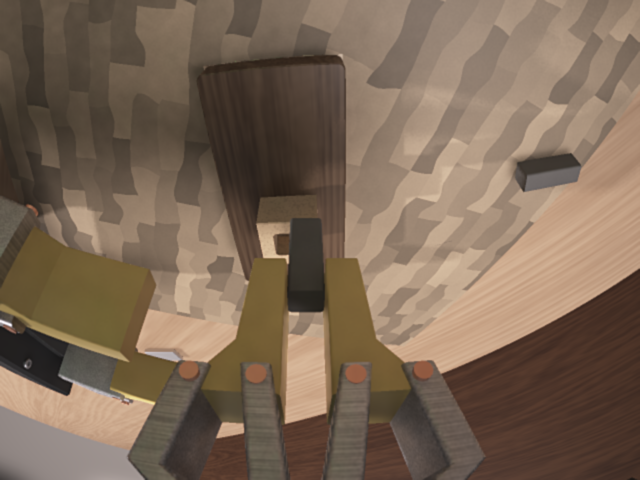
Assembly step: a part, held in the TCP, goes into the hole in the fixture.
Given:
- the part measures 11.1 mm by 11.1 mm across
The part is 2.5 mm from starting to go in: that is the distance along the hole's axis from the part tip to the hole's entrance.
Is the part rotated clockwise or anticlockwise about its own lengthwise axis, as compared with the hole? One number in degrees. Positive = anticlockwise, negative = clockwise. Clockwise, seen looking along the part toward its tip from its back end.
-3
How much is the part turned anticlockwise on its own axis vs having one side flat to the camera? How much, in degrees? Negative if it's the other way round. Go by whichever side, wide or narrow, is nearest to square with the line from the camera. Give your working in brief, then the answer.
Across its tip, its midline runs from (290, 229) to (321, 229)
Square to the camera, that would run from (290, 229) to (321, 229)
So it's rolled about 0°
=> 0
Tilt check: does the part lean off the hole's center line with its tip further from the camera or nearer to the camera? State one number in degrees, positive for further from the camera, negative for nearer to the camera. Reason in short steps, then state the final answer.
Tip at (305, 229)
30 mm back along its center line: (306, 296)
If it were straight, that would be at (306, 296)
The difference has a component of 0.0 px further from the camera
At about 1.98 px/mm, that's 0.0 / 1.98 = 0.0 mm
Its back end leans asin(0.0 / 30) = 0° that way
=> 0
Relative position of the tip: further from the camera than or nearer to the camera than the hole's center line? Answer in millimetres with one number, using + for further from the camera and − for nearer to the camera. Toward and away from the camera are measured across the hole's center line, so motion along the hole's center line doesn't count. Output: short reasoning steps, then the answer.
Tip at (305, 229), hole at (289, 244)
Gap along the axis ≈ 2.5 mm
Pushed straight in, it lands at (305, 225)
Its miss has a component of 19.7 px nearer to the camera
Scale that way ≈ 1.94 px/mm
Offset = 19.7 / 1.94 = 10.2 mm
=> -10.2
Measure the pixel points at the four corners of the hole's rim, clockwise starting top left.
(272, 234), (303, 232), (305, 254), (276, 255)
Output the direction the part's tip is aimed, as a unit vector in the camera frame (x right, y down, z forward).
[0.00, -0.69, 0.72]
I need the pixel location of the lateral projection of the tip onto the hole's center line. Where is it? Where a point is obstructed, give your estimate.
(289, 249)
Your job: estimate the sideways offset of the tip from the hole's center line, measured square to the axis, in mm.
11.8 mm
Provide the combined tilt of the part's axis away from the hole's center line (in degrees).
0°
